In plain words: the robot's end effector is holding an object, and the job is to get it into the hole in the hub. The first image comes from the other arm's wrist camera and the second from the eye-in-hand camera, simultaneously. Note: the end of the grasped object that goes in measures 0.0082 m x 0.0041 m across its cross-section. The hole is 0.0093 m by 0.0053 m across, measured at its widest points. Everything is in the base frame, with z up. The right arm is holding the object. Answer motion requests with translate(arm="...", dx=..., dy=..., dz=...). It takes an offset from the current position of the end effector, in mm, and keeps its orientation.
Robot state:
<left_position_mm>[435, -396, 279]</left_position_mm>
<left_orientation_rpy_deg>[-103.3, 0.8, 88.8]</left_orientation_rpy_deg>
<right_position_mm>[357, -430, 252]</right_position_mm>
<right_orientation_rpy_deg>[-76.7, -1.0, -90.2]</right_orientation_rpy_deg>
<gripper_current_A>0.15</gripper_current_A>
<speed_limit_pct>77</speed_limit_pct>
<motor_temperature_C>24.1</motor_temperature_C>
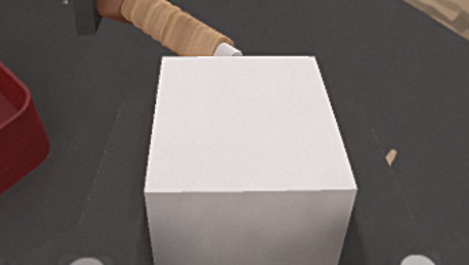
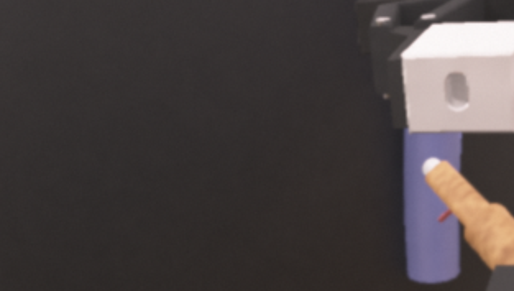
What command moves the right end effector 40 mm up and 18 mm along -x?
translate(arm="right", dx=-18, dy=0, dz=40)

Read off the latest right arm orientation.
[-76.7, -1.0, -90.2]
